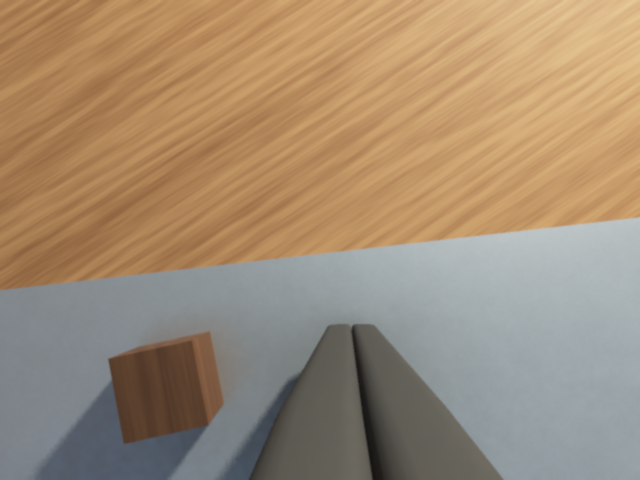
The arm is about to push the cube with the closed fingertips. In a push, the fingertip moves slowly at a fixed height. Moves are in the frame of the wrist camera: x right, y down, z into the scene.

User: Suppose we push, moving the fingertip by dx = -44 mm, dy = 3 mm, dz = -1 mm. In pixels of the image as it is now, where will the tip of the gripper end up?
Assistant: (194, 340)

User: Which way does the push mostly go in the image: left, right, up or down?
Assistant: left

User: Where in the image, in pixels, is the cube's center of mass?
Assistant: (170, 382)

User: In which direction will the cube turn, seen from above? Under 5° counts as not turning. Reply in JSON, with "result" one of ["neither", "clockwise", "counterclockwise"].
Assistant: {"result": "counterclockwise"}

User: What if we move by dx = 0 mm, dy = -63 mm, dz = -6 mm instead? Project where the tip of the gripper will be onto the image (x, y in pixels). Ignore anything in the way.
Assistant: (352, 102)

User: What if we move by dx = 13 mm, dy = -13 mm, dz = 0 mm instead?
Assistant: (397, 284)
